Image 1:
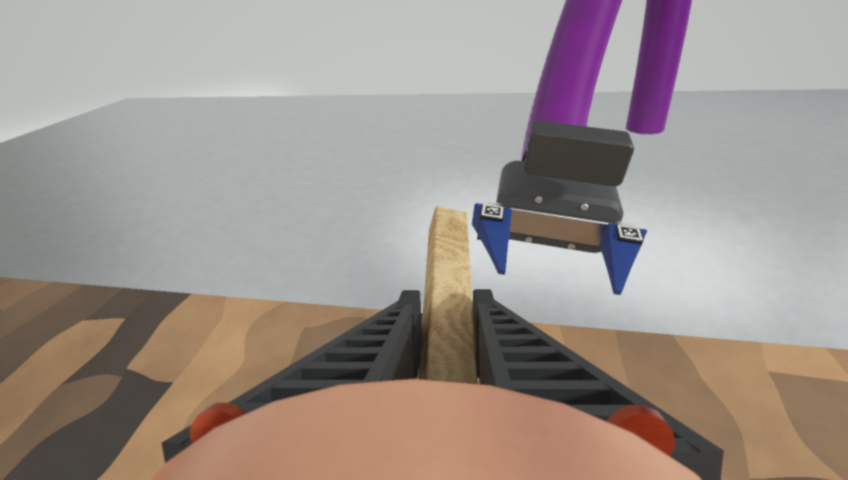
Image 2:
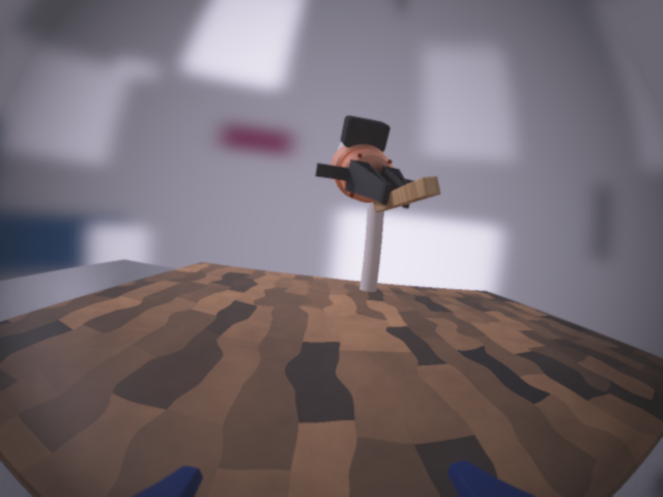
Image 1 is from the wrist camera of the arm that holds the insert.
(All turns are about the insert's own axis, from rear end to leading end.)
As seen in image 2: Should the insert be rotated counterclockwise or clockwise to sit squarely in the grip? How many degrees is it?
Clockwise, 16°
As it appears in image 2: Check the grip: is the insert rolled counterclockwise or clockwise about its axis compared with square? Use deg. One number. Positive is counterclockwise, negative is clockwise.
+16
